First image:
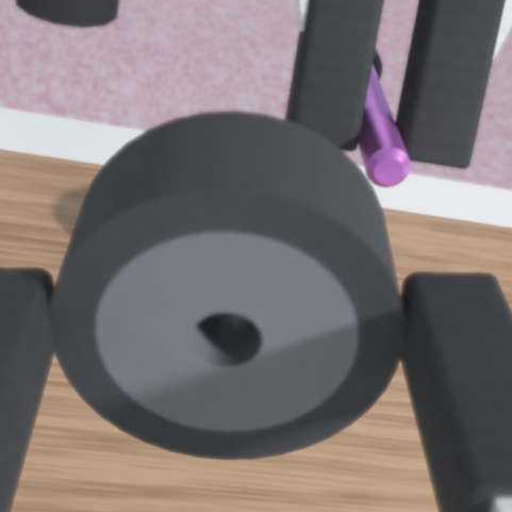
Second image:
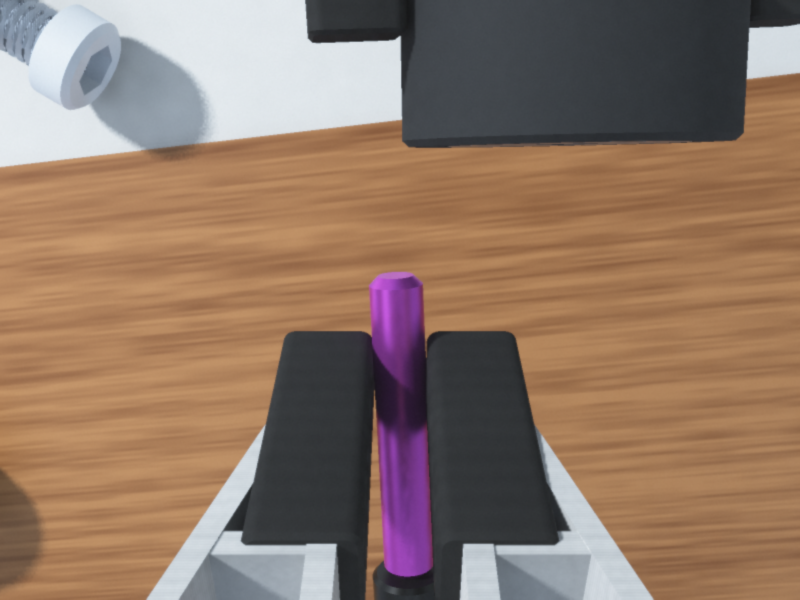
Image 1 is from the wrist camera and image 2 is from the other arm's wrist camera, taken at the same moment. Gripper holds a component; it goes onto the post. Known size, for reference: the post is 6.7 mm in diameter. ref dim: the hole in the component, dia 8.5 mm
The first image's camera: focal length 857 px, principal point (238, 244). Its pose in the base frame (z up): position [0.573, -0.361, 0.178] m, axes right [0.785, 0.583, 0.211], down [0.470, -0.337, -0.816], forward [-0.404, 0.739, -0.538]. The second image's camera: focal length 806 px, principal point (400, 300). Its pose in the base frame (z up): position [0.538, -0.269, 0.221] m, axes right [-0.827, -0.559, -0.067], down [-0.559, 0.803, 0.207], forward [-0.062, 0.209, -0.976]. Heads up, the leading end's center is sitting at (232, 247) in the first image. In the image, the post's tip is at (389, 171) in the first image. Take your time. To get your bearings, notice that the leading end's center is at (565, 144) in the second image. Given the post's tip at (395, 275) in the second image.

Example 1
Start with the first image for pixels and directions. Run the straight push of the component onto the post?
No. Swing the component's rear end 2 deg to the right and 2 deg nearer to the camera, pivoting on its leading end. Move the component 2.4 cm to the right. Then guide it straight on.
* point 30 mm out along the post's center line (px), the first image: (427, 288)
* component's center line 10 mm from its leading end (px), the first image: (229, 293)
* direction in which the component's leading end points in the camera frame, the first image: [0.03, -0.57, 0.82]
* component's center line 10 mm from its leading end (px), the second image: (567, 63)
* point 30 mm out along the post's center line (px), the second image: (383, 19)
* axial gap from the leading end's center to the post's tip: 1.5 cm
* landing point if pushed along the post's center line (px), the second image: (565, 257)
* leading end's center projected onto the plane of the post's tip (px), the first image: (232, 195)

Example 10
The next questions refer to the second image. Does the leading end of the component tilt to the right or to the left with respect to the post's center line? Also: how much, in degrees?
1 deg left

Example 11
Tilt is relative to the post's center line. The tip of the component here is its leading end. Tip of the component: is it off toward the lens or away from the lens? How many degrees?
Toward the lens, 3°

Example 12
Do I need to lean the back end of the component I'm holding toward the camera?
Yes.
